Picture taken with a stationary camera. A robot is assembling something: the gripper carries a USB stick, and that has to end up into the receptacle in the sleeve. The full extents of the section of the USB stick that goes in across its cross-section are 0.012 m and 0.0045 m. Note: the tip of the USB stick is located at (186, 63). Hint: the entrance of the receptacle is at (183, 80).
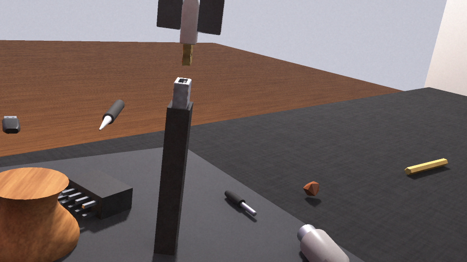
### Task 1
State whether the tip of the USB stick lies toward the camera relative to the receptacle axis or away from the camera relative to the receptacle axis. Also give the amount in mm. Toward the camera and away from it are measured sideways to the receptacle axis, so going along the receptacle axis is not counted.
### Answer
Unclear from this view: somewhere between 9 mm toward and 4 mm away. I'd look again from closer, or from another side.
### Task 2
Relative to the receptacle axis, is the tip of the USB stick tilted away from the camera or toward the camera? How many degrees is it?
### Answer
Away, 1°
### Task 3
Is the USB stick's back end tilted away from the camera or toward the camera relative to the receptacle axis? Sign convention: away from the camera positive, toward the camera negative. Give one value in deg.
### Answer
-1
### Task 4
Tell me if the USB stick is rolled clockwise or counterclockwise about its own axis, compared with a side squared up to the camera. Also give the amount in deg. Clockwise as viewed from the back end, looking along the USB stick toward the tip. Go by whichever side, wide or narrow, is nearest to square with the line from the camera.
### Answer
Clockwise, 5°
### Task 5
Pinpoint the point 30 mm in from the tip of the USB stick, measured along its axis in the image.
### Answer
(190, 9)
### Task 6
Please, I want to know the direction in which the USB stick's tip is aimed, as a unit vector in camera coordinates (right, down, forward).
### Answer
[-0.11, 0.94, 0.31]
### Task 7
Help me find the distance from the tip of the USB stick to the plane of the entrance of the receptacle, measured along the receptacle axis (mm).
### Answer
10 mm
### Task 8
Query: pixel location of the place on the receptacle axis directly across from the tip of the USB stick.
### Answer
(184, 62)
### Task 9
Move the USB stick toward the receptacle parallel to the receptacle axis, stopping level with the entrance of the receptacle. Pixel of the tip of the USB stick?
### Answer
(185, 81)
